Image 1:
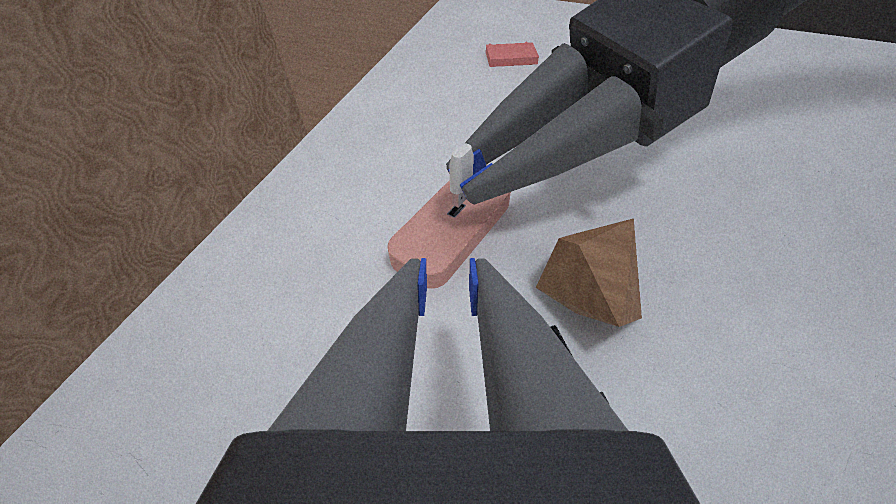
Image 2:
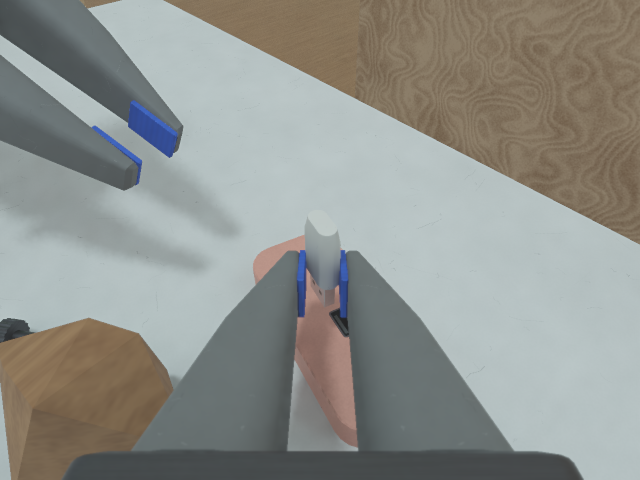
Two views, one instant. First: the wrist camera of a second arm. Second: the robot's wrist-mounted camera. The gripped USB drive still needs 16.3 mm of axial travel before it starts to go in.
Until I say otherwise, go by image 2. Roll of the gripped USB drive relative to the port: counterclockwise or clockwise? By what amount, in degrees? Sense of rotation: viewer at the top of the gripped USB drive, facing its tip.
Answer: 1° clockwise
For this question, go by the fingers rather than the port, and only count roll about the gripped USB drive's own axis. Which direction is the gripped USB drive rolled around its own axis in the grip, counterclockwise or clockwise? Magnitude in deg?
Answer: 27° counterclockwise
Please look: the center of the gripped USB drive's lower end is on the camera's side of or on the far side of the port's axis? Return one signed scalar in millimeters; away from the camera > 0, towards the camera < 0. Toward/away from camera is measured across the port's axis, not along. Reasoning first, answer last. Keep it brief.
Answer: Image 2: tip at [322, 294], port at [343, 322]
Image 1: tip at [461, 200], port at [456, 209]
Let g be the gap along the axis, d the offset away from image 2's camera, and s the offset to the right in image 2
s ≈ -8.4 mm
In image 2 it looks 9.9 mm out along the axis: 0.57 g + 0.82 d + 0.03 s = 9.9
In image 1 it looks 5.5 mm out along the axis: 0.69 g - 0.31 d + 0.65 s = 5.5
Solving: g = 16.3 mm, d = 1.0 mm
So: 1.0
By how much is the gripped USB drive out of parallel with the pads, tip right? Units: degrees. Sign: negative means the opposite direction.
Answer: 0
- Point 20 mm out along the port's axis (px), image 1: [456, 186]
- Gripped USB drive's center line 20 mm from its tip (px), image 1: [461, 175]
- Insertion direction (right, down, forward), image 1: [0.02, 0.61, 0.79]
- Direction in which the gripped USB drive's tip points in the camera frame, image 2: [0.00, 0.70, 0.71]
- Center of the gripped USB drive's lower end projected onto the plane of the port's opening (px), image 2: [322, 319]
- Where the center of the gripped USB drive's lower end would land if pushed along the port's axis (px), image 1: [460, 218]
